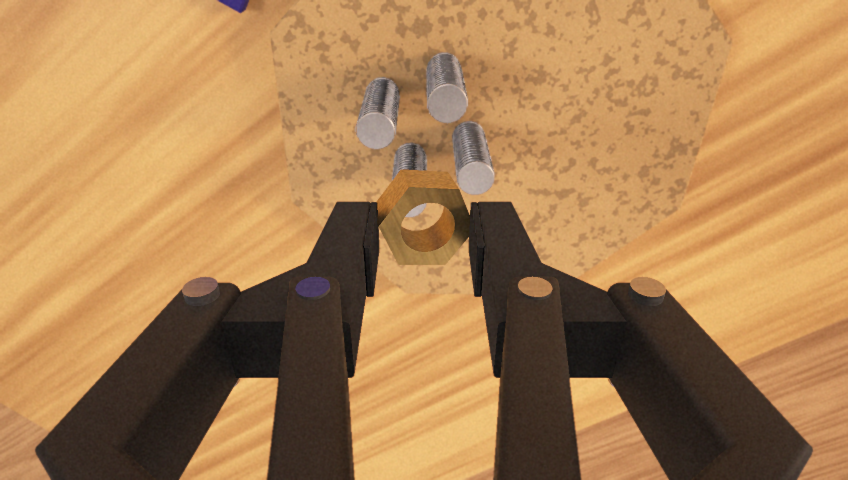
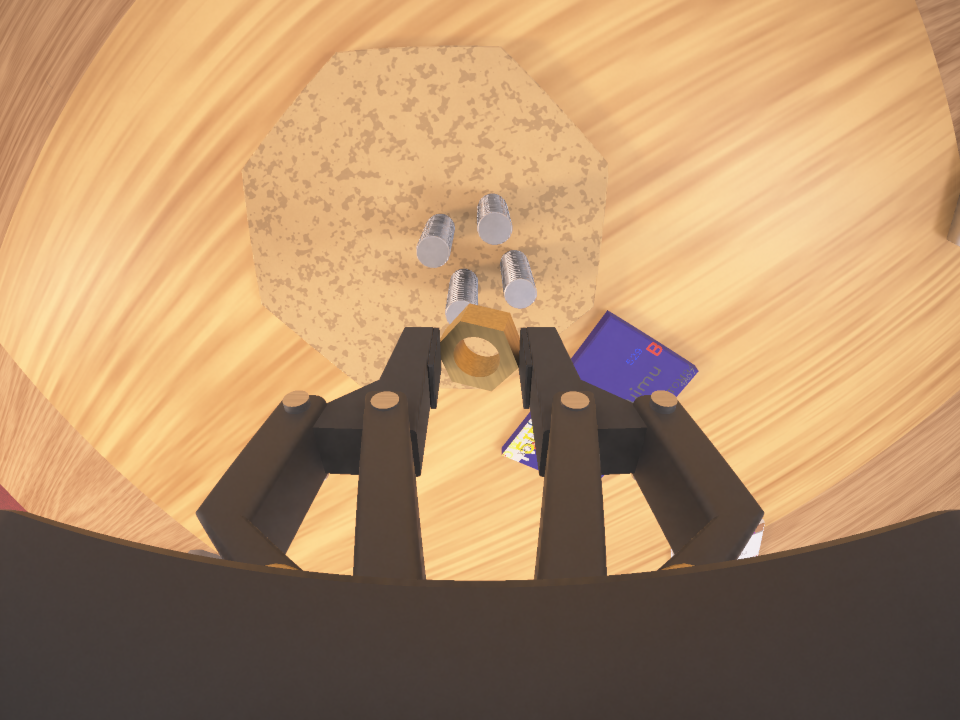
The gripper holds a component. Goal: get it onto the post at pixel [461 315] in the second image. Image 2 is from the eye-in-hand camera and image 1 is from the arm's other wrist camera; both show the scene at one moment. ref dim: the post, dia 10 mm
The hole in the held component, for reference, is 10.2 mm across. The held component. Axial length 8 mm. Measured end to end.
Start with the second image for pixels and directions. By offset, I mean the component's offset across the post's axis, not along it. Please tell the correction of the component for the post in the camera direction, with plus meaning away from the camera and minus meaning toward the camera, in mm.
+10 mm
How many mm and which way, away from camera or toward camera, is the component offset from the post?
10 mm toward the camera.
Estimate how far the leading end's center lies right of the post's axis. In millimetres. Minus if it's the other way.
6
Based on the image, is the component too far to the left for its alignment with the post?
No
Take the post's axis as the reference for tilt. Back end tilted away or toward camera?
away
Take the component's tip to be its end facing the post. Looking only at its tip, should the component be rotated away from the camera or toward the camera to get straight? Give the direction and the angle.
Away from the camera, 4°
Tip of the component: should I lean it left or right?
Left.
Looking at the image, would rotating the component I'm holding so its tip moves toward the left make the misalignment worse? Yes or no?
No
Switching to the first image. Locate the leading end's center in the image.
(418, 207)
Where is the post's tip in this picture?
(447, 104)
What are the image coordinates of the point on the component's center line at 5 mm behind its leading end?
(424, 219)
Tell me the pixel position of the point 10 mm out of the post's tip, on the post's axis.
(449, 119)
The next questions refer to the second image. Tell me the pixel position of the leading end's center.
(484, 337)
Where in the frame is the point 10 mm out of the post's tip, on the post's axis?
(459, 330)
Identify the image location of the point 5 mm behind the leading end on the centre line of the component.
(479, 349)
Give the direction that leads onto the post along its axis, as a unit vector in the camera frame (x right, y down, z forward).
[0.00, -0.51, 0.86]
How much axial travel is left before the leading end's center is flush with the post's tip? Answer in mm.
32 mm
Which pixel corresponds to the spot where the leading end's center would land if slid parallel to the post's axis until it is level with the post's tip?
(483, 285)
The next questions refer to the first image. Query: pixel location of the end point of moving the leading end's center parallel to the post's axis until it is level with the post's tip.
(419, 142)
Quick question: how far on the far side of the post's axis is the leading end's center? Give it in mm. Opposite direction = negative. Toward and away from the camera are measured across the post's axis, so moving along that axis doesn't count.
9
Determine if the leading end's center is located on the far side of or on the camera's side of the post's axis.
far side
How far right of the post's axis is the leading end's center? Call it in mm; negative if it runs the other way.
-7
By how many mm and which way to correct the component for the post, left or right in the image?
7 mm right
